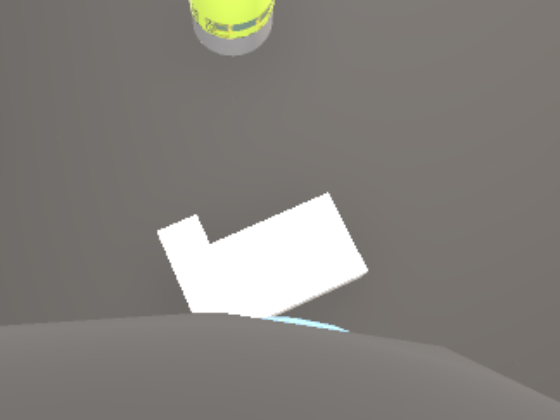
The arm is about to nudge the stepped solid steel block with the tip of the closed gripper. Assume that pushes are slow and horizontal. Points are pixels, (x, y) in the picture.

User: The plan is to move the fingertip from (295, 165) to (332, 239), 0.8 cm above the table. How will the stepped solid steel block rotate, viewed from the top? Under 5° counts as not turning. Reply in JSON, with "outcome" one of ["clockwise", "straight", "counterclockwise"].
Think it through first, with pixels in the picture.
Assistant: In the picture, it goes mostly down.
The center of mass is at (246, 274). Projected to the push's height, it's at (246, 279).
The push's line passes right of the center of mass.
Pushing down, right of the center of mass, turns it clockwise.
Answer: {"outcome": "clockwise"}
